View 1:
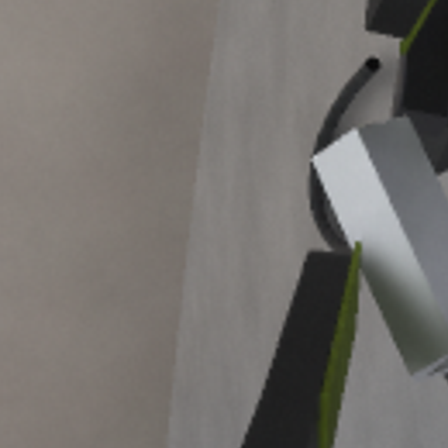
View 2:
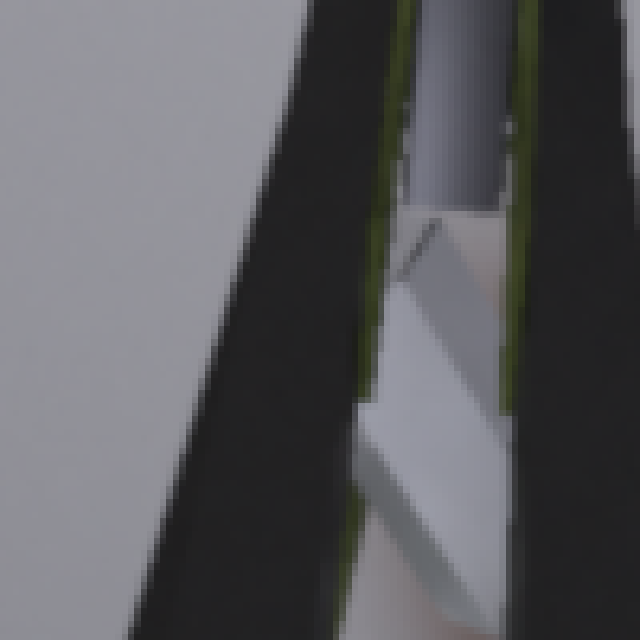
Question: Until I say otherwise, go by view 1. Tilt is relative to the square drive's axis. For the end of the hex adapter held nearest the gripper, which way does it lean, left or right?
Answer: right

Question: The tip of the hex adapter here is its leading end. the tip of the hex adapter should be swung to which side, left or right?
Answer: right

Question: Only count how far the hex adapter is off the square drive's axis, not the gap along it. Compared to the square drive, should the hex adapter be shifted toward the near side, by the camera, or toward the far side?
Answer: Toward the far side, 3.3 mm.

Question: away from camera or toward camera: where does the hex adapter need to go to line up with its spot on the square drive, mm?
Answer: away from camera, 3.3 mm

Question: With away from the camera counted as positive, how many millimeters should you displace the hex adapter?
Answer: 3.3 mm

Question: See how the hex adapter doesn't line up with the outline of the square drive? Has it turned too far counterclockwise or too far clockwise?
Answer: clockwise

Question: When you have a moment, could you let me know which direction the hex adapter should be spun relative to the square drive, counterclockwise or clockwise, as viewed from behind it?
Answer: Counterclockwise

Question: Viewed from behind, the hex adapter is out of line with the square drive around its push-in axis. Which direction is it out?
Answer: Clockwise

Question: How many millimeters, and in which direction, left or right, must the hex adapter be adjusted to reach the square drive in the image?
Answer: 6.3 mm, right

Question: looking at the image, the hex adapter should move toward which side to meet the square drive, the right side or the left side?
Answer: the right side
